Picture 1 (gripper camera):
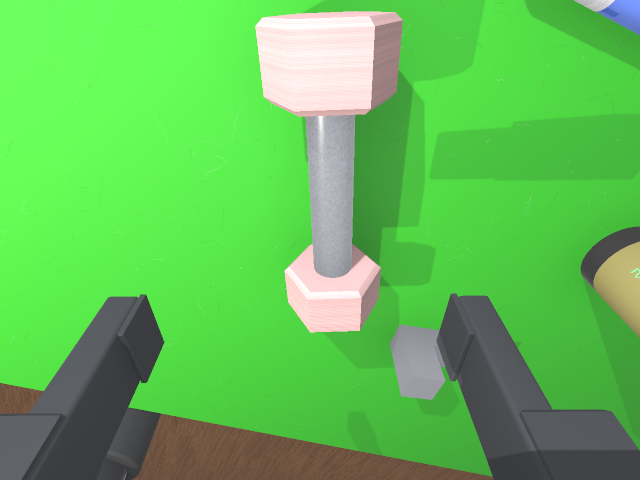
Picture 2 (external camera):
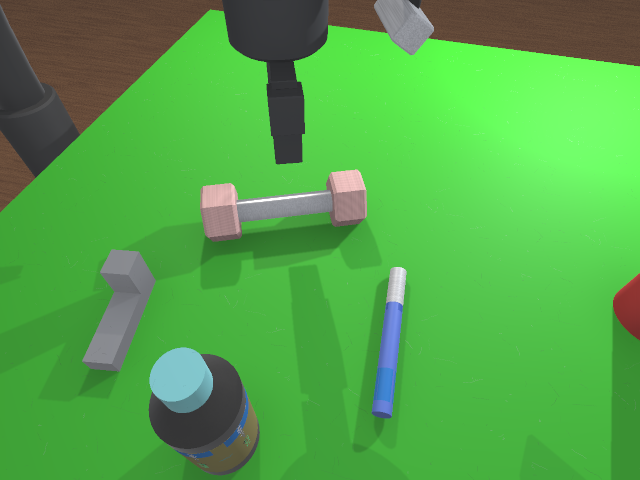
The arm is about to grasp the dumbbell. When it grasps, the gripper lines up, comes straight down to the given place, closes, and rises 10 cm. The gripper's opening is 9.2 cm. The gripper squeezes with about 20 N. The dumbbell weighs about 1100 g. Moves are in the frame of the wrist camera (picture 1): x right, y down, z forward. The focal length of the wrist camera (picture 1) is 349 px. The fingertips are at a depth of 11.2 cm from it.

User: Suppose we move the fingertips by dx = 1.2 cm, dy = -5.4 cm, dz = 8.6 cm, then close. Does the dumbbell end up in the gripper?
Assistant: Yes
